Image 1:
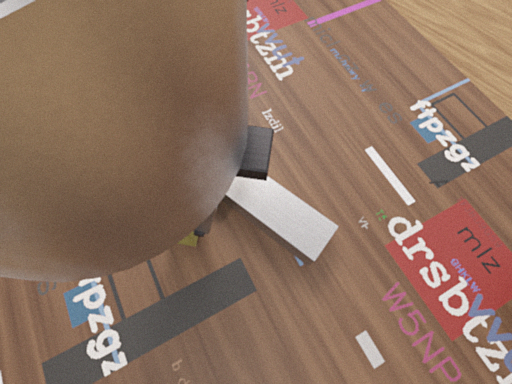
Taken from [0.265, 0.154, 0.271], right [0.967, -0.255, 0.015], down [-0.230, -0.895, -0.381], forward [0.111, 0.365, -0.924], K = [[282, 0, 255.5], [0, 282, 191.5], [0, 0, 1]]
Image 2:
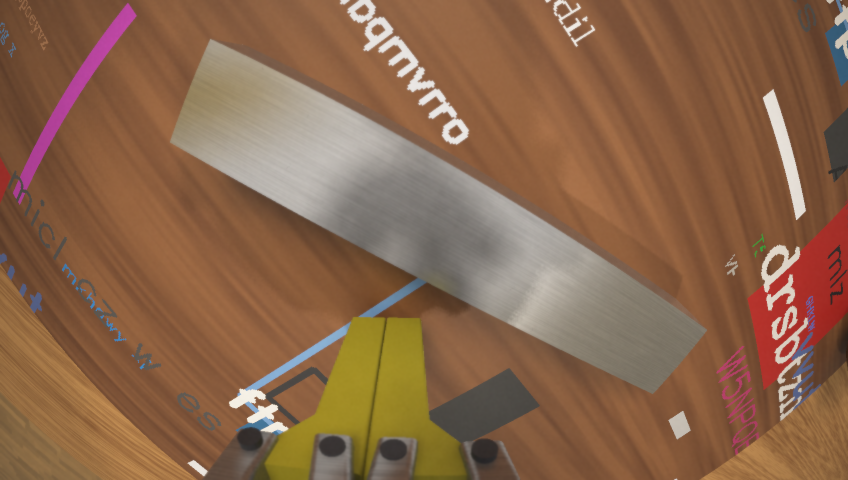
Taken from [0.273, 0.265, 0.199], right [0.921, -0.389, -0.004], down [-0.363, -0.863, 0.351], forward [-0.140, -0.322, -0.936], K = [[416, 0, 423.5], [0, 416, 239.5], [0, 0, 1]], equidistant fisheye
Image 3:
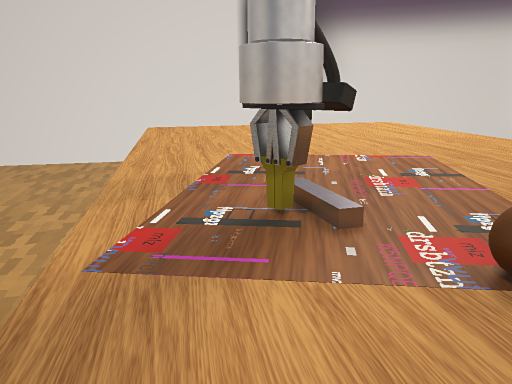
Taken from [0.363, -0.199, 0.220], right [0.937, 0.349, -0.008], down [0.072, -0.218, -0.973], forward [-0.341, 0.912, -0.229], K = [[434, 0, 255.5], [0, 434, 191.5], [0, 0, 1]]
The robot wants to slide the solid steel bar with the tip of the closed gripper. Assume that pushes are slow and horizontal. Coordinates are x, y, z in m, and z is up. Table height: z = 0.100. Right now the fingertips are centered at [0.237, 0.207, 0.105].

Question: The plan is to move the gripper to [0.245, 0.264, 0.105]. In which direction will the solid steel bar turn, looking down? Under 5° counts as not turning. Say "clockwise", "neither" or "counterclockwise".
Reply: clockwise
